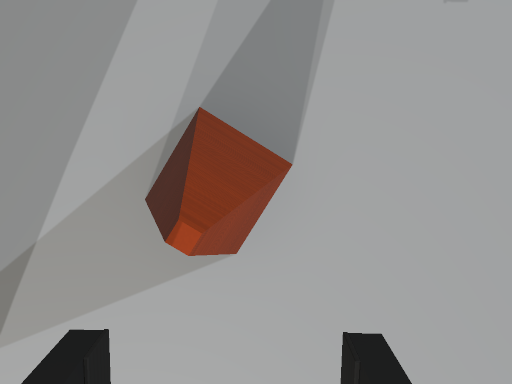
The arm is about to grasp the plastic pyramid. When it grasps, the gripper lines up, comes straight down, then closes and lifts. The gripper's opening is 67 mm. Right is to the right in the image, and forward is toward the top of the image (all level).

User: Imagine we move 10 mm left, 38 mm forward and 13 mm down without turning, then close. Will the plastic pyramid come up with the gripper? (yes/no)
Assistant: yes
